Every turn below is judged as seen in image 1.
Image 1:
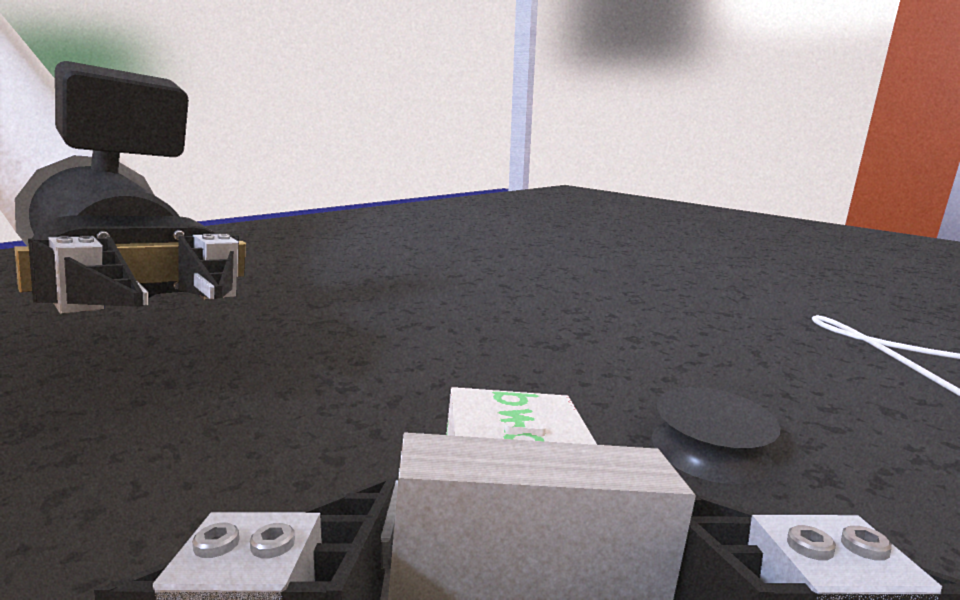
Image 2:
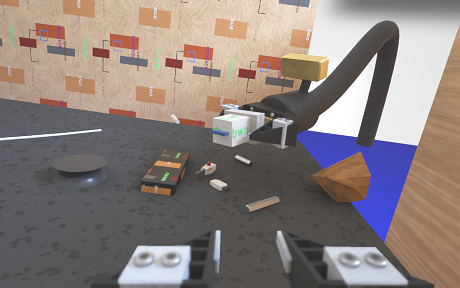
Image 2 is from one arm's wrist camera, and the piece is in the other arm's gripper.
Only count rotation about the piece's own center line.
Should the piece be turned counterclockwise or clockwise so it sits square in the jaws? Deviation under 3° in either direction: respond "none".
Counterclockwise
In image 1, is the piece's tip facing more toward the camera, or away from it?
Away
